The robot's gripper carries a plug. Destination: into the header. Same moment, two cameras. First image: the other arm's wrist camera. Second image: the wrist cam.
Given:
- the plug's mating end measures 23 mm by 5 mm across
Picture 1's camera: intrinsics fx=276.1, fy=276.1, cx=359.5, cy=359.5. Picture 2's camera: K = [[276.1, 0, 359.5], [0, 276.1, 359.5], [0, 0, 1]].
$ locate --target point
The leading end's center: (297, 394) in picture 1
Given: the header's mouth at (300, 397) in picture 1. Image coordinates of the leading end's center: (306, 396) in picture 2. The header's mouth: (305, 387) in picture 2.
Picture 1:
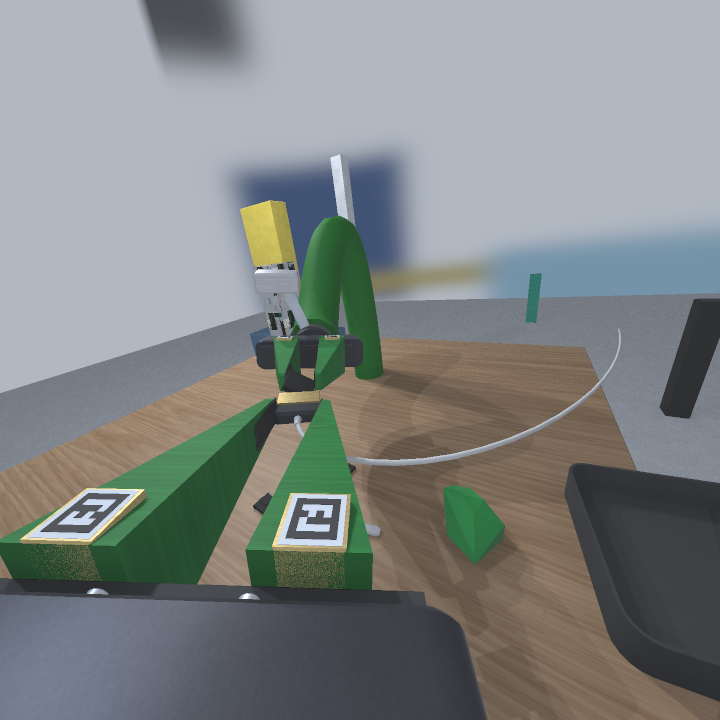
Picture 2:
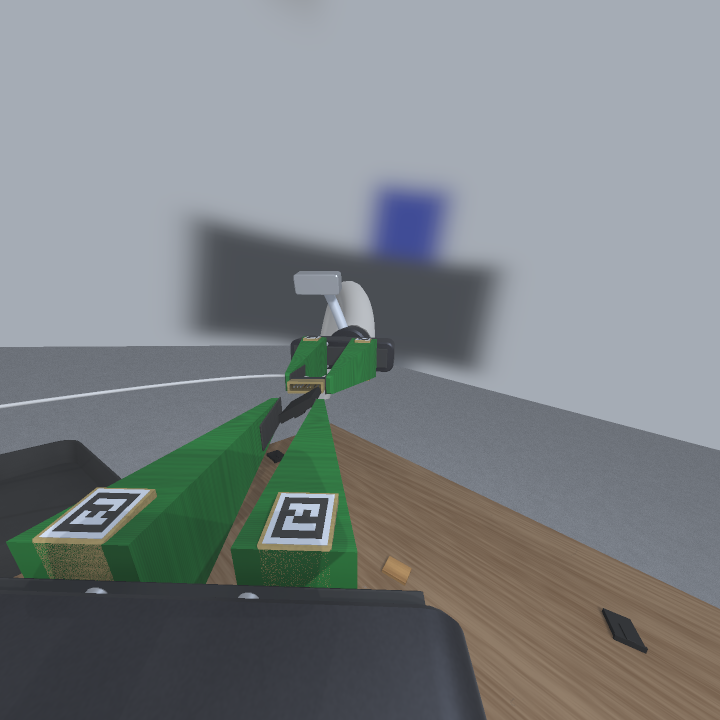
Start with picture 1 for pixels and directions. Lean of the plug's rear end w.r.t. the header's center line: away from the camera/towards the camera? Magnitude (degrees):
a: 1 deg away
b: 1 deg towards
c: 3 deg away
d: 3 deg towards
c

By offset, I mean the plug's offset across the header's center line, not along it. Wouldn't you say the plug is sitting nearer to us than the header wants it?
No

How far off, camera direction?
4.6 mm too far from the camera.

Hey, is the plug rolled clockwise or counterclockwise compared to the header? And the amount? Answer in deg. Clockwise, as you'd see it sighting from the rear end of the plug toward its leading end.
31 deg counterclockwise

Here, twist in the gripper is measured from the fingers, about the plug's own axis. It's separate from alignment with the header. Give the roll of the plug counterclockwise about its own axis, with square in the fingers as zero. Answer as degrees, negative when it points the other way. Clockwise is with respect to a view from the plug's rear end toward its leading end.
+31

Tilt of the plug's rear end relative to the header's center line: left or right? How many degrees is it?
3 deg right
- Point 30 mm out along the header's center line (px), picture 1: (302, 376)
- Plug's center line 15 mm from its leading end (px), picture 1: (299, 385)
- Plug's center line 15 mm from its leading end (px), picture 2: (301, 403)
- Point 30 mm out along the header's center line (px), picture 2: (296, 397)
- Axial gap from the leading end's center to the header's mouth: 11.6 mm
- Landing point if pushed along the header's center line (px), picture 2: (309, 393)
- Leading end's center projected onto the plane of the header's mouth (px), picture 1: (296, 403)

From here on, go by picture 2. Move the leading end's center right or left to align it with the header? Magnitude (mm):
2.8 mm left

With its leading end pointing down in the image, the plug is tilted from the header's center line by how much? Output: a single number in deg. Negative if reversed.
-3

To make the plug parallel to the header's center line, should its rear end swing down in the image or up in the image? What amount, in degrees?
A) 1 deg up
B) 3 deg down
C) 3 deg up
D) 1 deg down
C
